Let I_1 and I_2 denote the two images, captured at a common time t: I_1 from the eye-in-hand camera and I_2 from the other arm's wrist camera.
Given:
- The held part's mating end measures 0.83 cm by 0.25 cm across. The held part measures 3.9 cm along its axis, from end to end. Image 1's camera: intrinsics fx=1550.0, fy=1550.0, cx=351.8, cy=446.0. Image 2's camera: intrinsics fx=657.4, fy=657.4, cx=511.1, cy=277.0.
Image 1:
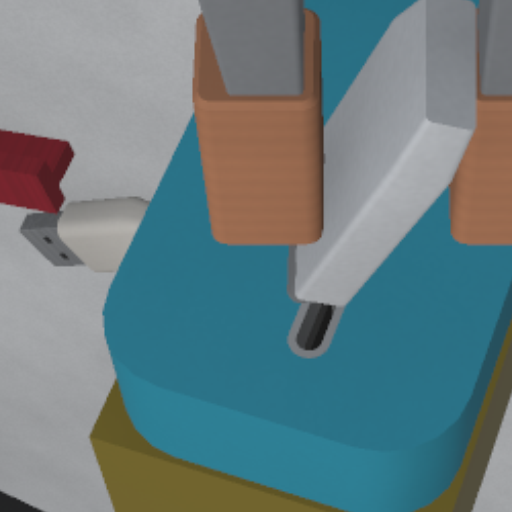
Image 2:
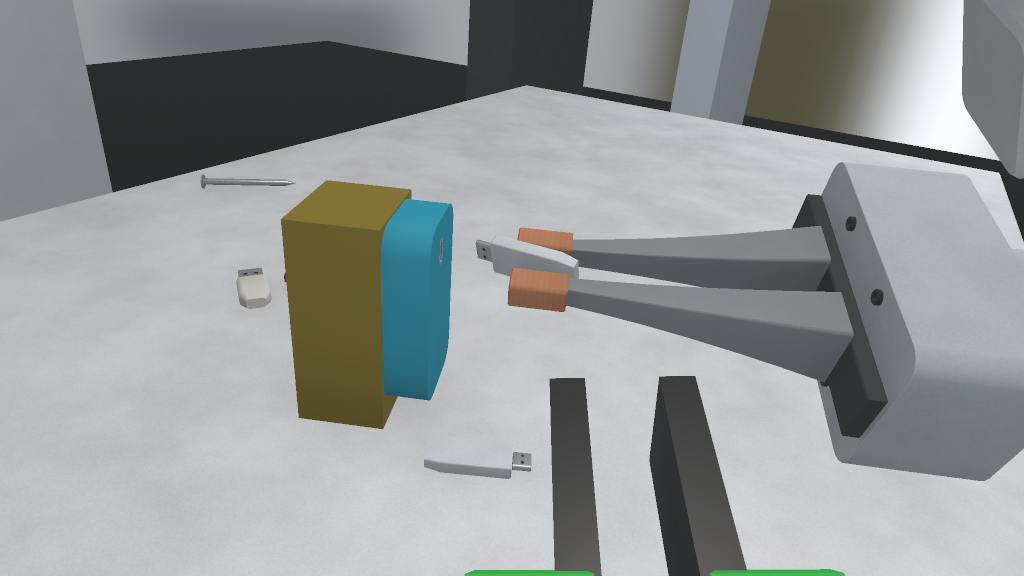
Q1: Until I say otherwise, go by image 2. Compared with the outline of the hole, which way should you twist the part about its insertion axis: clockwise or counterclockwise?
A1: Twist it clockwise.

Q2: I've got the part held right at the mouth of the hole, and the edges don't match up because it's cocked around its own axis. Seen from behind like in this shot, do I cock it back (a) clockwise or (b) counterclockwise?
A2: a

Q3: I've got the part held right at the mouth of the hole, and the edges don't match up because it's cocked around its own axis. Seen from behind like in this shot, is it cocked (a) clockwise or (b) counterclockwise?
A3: b

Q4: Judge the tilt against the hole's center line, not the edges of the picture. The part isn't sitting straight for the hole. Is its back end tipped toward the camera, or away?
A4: Toward

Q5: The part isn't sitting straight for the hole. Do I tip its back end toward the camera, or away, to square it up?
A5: Away

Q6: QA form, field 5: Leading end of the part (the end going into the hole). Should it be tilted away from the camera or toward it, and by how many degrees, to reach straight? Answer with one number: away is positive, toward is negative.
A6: -19°

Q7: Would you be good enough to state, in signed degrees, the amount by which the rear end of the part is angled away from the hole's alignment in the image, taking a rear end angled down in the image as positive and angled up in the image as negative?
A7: +8°

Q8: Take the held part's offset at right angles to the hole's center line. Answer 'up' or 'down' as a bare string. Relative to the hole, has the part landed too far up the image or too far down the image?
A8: up

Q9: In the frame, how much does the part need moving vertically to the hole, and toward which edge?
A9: 2.6 mm, toward the bottom edge

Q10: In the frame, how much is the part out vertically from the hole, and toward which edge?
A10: 2.6 mm, toward the top edge
